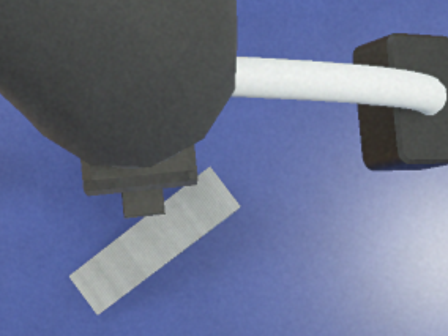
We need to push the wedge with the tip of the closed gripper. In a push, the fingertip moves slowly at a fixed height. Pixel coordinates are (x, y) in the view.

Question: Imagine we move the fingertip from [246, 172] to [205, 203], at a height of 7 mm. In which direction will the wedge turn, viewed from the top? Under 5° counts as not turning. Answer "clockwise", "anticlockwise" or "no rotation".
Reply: no rotation
